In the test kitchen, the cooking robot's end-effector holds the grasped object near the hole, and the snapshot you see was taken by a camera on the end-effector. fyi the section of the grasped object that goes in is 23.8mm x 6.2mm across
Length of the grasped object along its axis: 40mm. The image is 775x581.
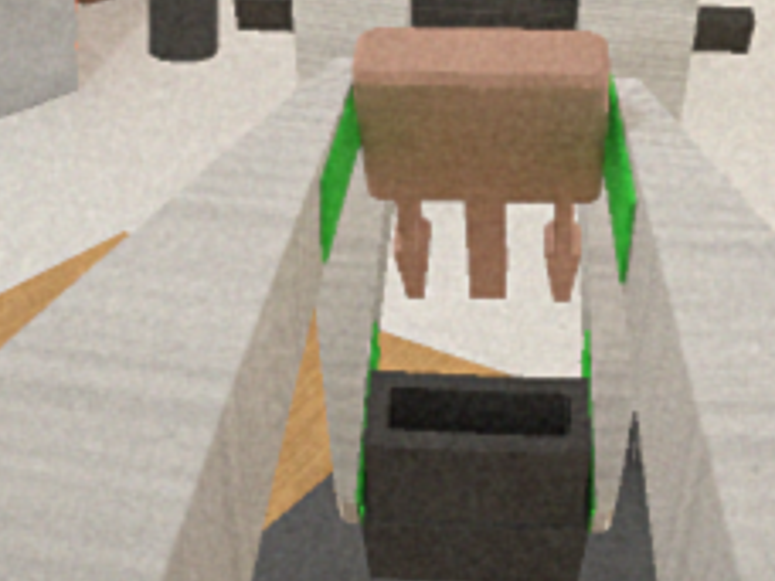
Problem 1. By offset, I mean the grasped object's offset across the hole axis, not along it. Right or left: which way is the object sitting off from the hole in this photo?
right

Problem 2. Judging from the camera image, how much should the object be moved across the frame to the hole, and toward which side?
0.7 mm toward the left

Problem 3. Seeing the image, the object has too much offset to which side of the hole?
The right

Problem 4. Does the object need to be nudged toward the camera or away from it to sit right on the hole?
Toward it

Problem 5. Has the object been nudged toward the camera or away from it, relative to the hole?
Away from it

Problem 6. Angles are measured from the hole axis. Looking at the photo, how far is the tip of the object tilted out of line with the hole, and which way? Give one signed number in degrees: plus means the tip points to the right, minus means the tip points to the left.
3°

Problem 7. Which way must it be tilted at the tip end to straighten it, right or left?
left
